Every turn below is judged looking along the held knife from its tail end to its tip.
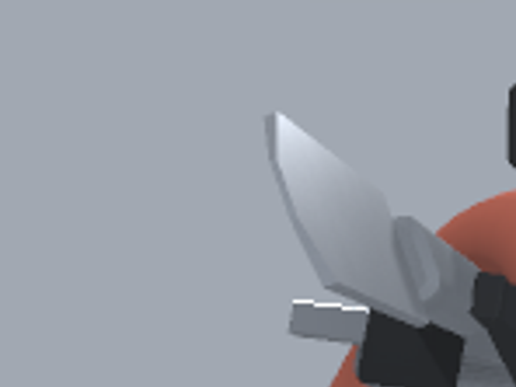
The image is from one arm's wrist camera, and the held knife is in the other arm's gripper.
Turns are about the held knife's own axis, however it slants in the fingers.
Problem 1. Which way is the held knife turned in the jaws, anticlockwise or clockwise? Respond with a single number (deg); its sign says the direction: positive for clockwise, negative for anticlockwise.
28
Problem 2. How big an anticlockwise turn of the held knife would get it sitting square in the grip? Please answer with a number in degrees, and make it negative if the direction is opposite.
28
